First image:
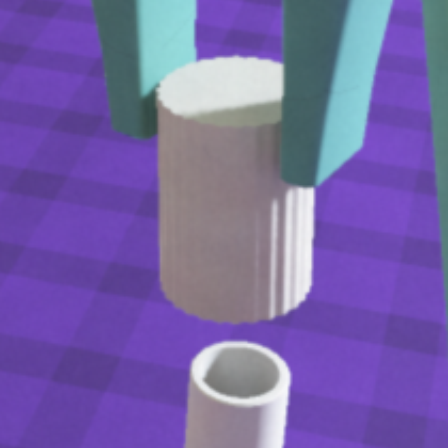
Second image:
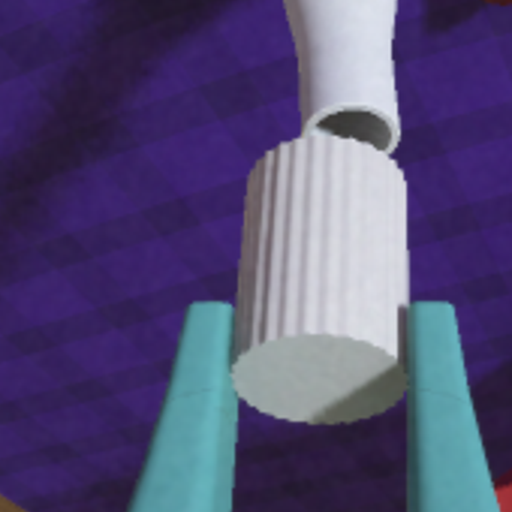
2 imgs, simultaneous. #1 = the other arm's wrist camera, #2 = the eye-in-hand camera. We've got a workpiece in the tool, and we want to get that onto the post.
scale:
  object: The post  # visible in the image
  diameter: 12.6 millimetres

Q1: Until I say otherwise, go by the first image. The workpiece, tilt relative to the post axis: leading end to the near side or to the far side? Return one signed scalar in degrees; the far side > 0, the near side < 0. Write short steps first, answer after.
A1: If it were straight, the workpiece would be seen about 55° from end-on
It's seen about 57° from end-on
Its back end leans 57 - 55 = 2° to the far side, so its leading end points to the near side
Answer: -2
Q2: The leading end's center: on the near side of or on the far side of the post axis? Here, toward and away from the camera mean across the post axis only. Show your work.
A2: The first image: leading end at (235, 280), post at (239, 371)
The second image: leading end at (326, 189), post at (350, 137)
Let g be the gap along the axis, d the offset away from the first image's camera, and s the offset to the right in the first image
s ≈ -1.6 mm
In the first image it looks 11.1 mm out along the axis: 0.78 g + 0.63 d = 11.1
In the second image it looks 5.9 mm out along the axis: 0.73 g - 0.61 d - 0.3 s = 5.9
Solving: g = 10.9 mm, d = 4.1 mm
Answer: Far side
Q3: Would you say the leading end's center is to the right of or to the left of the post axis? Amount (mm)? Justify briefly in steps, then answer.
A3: Leading end at (235, 280), post at (239, 371)
Gap along the axis ≈ 10.9 mm
Pushed straight on, it lands at (229, 349)
Its miss has a component of 12.3 px left
Scale that way ≈ 7.84 px/mm
Offset = 12.3 / 7.84 = 1.6 mm
Answer: 1.6 mm left
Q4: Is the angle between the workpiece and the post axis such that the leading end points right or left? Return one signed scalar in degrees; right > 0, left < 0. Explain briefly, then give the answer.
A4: Leading end at (235, 280)
20 mm back along its center line: (236, 139)
If it were straight, that would be at (246, 143)
The difference has a component of 10.6 px left
At about 8.34 px/mm, that's 10.6 / 8.34 = 1.3 mm
Its back end leans asin(1.3 / 20) = 4° that way, so its leading end points right
Answer: 4
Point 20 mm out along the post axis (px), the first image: (251, 239)
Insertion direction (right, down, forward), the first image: [-0.06, 0.89, 0.45]
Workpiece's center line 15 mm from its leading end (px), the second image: (322, 292)
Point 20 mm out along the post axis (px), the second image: (360, 263)
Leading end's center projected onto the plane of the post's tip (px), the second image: (323, 123)
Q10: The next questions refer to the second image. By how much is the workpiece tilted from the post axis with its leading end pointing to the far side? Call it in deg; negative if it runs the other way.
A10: 0
